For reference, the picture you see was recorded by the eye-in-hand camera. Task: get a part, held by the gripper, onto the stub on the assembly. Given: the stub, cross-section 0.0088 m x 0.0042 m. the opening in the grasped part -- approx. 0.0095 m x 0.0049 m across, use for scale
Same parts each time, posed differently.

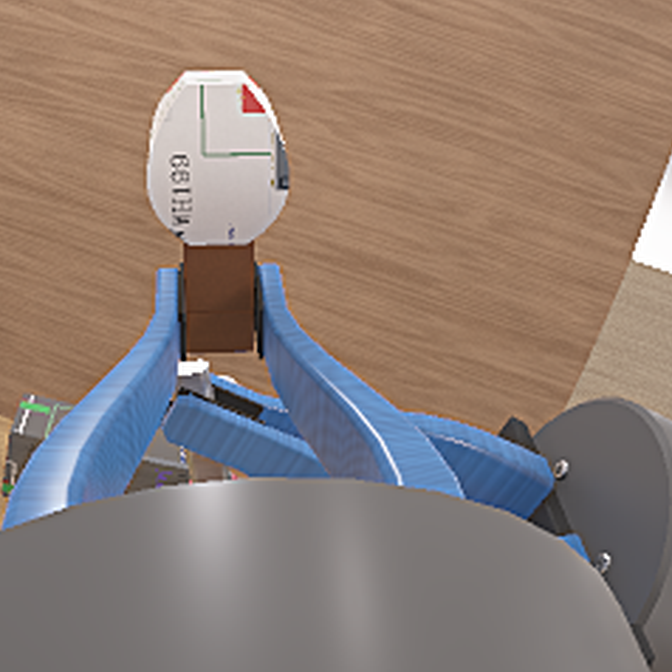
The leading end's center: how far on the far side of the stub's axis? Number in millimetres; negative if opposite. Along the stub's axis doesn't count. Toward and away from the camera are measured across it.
-1
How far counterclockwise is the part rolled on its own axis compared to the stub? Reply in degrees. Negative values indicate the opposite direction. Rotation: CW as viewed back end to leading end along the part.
0
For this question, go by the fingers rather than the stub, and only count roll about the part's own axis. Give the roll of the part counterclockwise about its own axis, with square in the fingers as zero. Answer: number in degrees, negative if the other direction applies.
0
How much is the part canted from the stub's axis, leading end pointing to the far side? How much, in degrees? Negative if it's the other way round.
1
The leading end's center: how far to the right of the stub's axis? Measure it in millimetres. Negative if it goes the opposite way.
8
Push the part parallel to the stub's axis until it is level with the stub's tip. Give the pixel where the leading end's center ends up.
(224, 362)

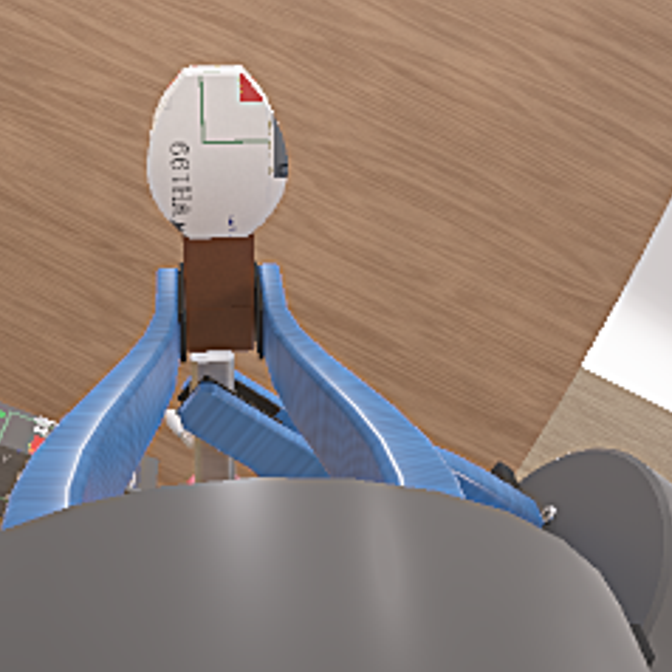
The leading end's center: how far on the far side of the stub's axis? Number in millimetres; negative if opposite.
0
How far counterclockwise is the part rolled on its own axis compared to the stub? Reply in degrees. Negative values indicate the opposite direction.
0
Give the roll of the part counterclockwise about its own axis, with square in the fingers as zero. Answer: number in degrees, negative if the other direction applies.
0
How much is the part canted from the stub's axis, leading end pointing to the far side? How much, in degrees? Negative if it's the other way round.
-2
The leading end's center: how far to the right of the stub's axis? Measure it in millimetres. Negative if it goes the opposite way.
2
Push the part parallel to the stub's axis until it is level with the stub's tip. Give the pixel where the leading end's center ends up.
(220, 356)

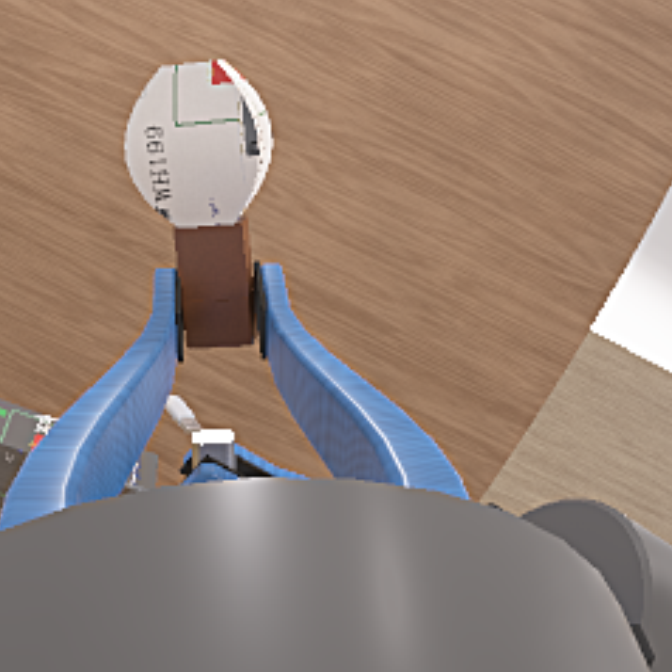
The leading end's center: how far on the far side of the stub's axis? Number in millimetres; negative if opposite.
3
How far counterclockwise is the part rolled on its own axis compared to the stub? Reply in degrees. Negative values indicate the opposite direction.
-11
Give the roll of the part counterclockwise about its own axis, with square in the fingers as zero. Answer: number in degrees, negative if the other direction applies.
-11
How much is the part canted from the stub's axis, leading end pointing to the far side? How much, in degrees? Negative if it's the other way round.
-15
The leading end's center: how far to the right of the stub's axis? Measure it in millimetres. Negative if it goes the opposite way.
2
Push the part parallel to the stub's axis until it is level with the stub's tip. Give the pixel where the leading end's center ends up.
(224, 428)

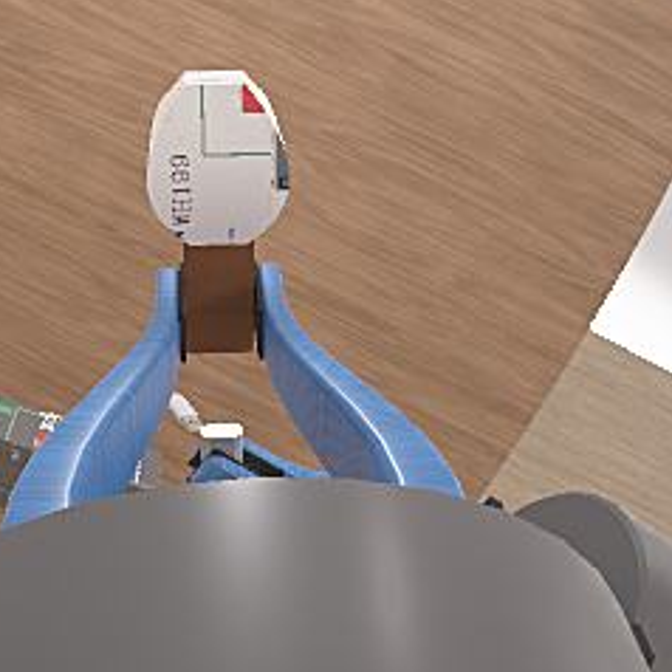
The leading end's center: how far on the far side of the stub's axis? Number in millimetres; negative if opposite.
0
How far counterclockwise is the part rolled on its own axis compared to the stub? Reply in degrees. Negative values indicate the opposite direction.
0
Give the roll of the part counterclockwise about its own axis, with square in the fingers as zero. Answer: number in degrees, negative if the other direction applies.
0
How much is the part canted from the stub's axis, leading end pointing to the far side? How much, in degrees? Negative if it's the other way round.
0
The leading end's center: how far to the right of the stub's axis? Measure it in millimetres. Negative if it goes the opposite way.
0
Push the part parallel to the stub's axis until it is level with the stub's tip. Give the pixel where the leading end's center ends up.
(221, 430)

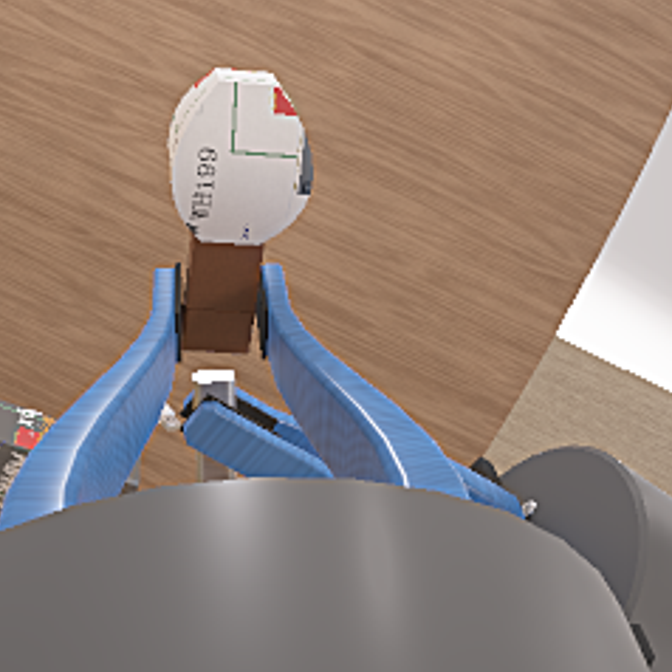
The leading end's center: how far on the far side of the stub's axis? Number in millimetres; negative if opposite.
-5
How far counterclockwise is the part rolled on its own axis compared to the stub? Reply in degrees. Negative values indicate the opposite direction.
0
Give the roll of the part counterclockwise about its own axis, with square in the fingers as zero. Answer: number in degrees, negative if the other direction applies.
2
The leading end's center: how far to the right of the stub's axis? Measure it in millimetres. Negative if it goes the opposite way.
0
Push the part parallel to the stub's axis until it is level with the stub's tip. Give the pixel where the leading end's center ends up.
(215, 389)

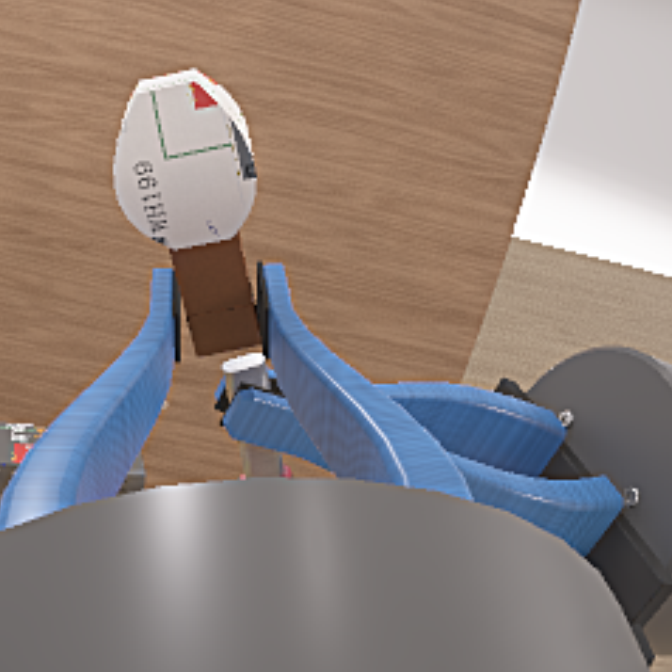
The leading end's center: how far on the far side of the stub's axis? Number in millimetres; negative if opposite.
1
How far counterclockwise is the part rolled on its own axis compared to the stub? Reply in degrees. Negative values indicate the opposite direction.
-12
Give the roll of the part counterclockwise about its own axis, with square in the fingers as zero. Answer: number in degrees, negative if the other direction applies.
0
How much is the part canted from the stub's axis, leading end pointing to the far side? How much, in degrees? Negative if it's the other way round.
-4
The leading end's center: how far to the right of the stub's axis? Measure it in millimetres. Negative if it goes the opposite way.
-2
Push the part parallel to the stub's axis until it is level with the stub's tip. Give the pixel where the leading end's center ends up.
(233, 361)
